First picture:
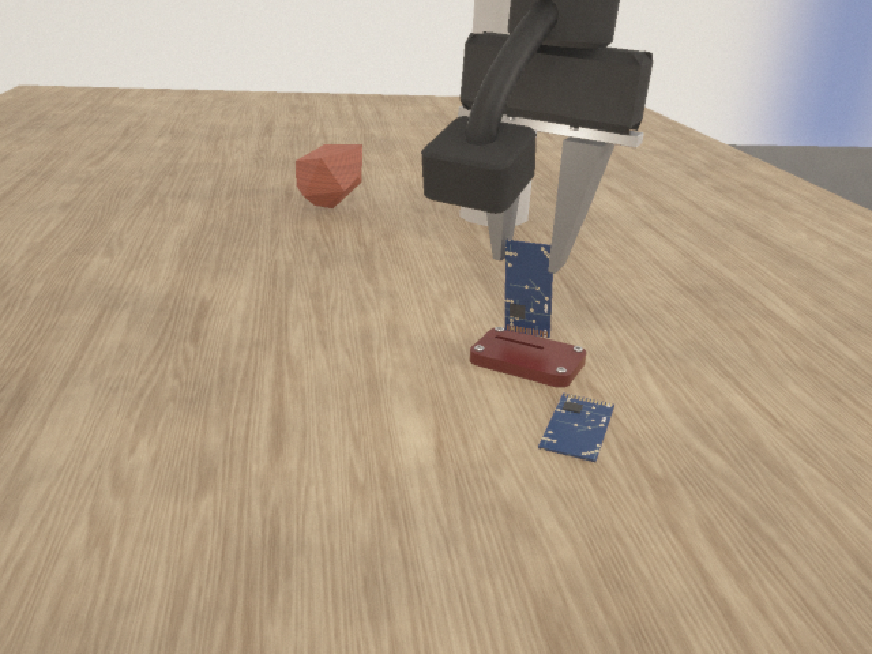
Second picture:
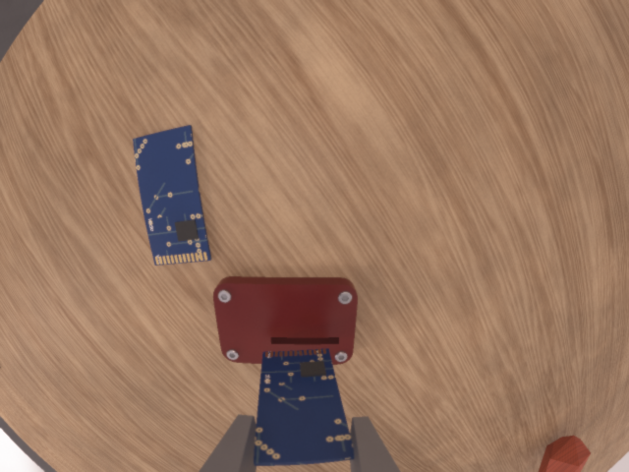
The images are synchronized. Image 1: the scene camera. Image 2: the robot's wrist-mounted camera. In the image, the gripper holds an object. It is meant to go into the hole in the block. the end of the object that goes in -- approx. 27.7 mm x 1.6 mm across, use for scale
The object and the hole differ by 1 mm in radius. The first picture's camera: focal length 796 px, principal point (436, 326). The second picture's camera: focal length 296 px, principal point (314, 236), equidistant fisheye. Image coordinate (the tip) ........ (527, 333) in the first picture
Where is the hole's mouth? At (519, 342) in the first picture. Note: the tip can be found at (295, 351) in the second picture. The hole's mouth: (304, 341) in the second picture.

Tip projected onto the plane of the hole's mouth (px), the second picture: (296, 343)
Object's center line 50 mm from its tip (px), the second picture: (303, 446)
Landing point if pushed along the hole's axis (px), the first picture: (526, 343)

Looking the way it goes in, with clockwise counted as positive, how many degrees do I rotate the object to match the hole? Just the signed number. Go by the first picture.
+2

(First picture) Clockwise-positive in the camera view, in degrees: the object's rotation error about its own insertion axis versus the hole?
-2°
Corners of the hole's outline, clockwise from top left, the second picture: (270, 337), (339, 337), (338, 344), (271, 343)
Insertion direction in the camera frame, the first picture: [-0.05, 0.90, 0.42]
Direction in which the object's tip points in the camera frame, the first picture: [0.02, 0.91, 0.42]
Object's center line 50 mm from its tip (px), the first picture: (529, 252)

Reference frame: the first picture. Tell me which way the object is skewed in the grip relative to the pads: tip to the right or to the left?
Right
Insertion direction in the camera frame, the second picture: [-0.03, -0.26, 0.97]

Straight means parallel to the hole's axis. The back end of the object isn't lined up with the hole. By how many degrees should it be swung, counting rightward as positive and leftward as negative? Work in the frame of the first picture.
+4°

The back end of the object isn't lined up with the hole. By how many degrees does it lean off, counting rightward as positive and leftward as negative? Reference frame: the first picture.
-4°
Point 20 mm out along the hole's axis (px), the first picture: (522, 311)
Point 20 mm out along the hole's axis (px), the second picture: (304, 370)
